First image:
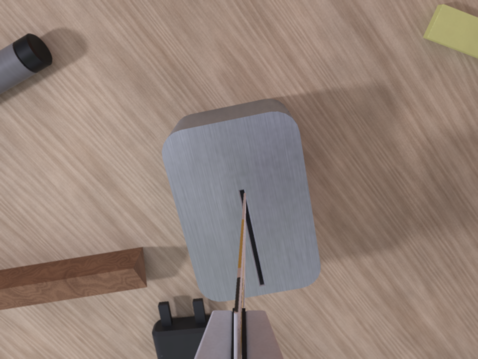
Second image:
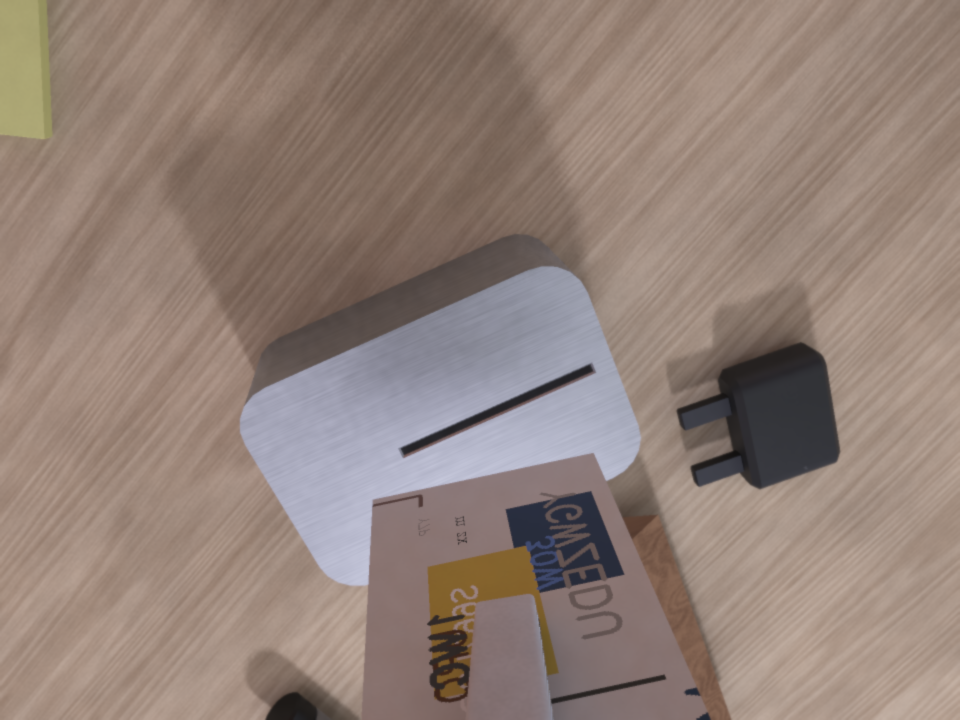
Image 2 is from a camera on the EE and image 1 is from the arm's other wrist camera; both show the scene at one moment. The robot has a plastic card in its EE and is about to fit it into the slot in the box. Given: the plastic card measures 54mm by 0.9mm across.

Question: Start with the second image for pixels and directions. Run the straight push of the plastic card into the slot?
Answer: Not yet. Tilt the plastic card's rear end 3.2° right, pivoting on its tip. Turn it 11.8° counterclockwise, as seen from its rear end. Shift the plastic card 0.86 cm right and 0.36 cm toward the camera. Then push it straight in.
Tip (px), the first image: (244, 250)
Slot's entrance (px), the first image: (252, 239)
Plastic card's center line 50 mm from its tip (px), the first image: (240, 318)
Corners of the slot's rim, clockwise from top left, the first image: (239, 191), (244, 190), (264, 284), (260, 285)
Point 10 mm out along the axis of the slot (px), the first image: (253, 249)
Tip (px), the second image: (483, 477)
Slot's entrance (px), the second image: (497, 410)
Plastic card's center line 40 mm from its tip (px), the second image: (503, 585)
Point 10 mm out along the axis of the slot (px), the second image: (503, 426)
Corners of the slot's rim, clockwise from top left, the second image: (400, 449), (590, 364), (593, 372), (404, 456)
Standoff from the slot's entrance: 2.48 cm
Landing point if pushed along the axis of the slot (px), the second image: (470, 432)
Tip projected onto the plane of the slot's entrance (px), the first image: (243, 225)

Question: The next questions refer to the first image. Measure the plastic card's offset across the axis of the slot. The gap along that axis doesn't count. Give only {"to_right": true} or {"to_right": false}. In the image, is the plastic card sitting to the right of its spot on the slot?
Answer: {"to_right": false}

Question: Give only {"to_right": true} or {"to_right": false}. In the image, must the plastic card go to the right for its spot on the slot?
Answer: {"to_right": true}
